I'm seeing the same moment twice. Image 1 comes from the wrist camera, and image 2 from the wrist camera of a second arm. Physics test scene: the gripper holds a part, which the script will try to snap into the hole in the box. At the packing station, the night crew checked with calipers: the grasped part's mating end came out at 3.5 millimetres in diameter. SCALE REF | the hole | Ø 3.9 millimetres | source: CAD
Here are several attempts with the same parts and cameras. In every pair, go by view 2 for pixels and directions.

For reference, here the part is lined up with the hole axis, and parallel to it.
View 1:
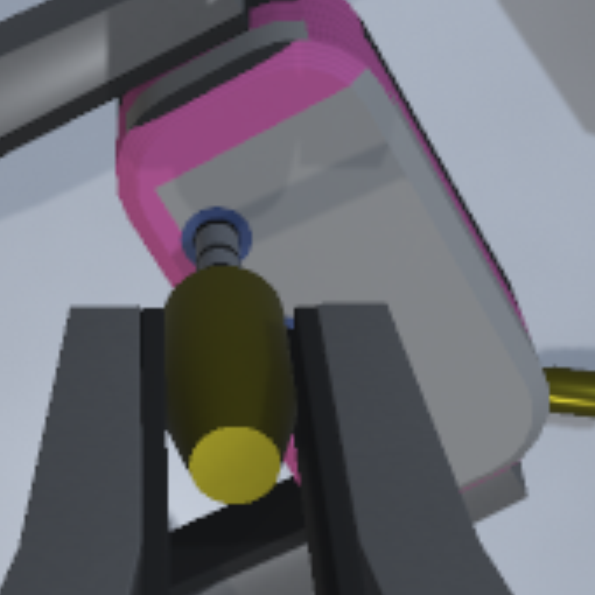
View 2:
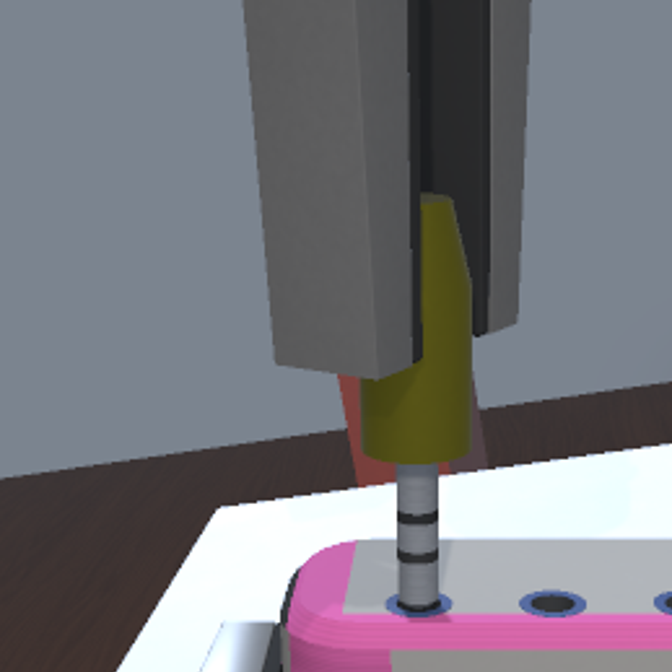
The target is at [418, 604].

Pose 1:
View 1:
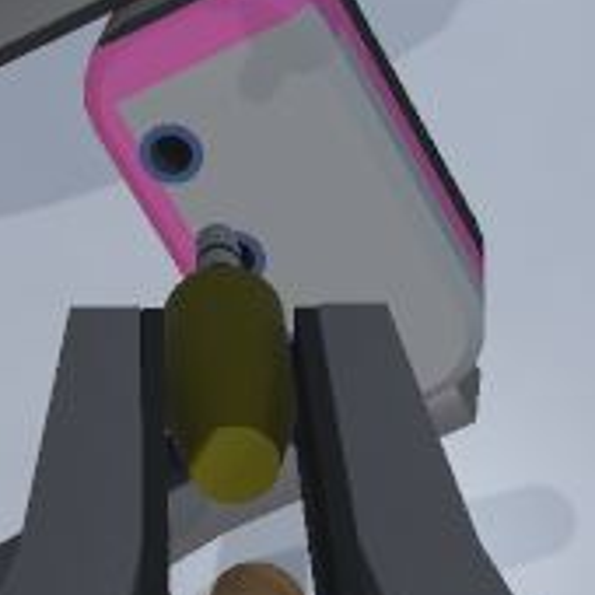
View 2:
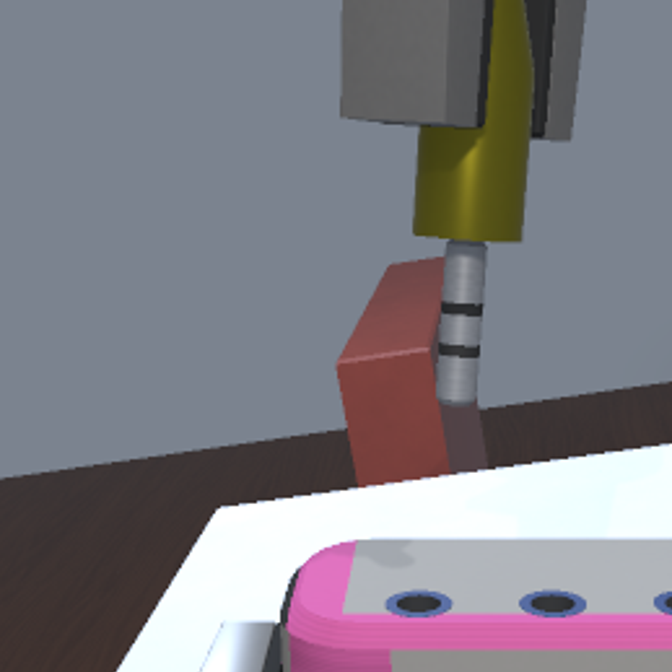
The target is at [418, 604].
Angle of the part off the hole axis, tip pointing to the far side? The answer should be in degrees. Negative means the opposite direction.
-7.6

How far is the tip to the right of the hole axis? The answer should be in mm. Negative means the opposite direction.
3.3
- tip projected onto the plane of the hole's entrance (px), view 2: [456, 581]

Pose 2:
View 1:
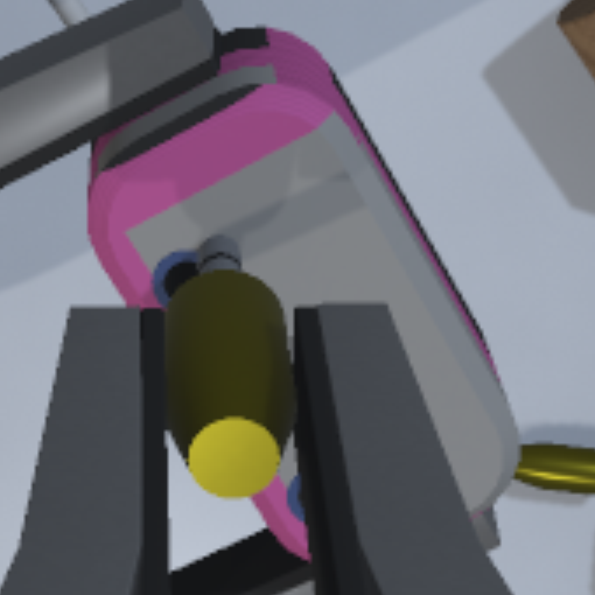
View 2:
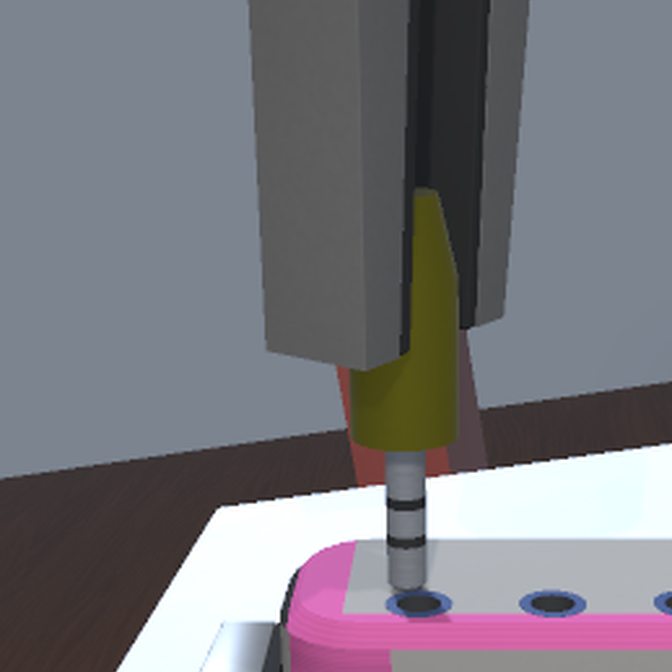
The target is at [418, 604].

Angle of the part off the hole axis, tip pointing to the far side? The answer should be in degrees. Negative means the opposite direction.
0.5

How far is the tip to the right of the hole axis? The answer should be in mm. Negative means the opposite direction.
-0.9
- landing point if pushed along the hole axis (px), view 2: [407, 587]

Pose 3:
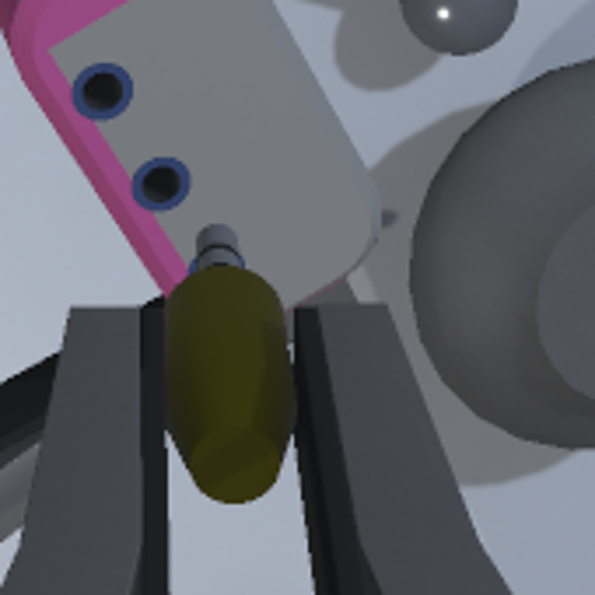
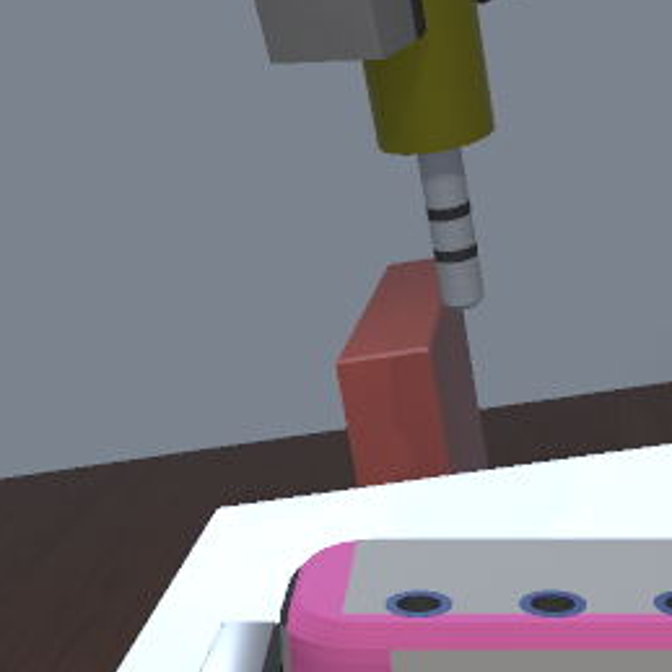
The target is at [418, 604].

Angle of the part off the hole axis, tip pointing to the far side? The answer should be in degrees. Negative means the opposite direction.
9.1

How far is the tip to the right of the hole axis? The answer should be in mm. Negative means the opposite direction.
4.1
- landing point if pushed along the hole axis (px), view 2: [465, 591]
